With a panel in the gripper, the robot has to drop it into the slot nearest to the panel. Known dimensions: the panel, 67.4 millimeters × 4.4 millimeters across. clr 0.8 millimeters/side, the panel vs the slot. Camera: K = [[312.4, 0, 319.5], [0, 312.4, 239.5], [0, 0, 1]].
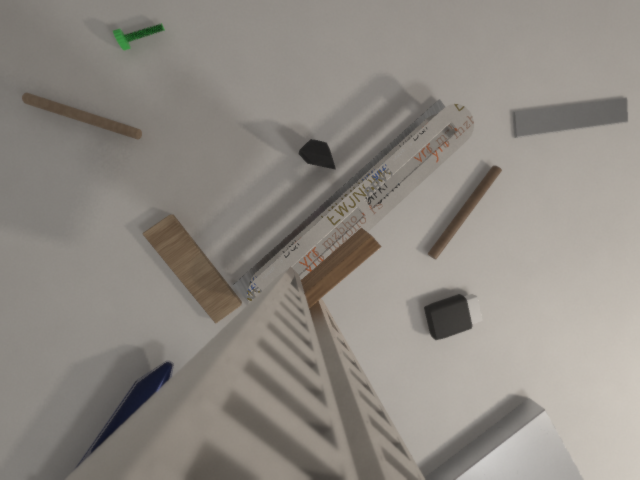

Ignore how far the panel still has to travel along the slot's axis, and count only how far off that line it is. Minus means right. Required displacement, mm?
-8.7 mm
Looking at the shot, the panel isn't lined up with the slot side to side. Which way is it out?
Left
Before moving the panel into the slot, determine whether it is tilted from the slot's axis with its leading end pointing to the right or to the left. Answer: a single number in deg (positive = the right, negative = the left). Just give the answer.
13.2
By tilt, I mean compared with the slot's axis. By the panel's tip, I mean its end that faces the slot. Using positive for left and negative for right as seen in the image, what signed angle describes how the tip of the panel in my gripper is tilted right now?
-13.2°
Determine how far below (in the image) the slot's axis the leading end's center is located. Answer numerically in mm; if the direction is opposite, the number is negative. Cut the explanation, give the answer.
8.2
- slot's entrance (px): (316, 252)
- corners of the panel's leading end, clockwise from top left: (252, 321), (361, 227), (367, 234), (258, 328)
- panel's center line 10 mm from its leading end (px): (306, 284)
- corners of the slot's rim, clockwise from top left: (267, 289), (357, 207), (364, 215), (274, 297)
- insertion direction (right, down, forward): [-0.16, -0.09, 0.98]
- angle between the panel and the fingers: 15.9°
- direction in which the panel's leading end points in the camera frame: [0.07, -0.09, 0.99]
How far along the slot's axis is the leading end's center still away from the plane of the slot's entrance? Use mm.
Can't tell exactly when looking along the axis: probably 19 to 38 mm. A side view would help.
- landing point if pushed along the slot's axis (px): (301, 266)
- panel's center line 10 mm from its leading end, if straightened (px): (311, 284)
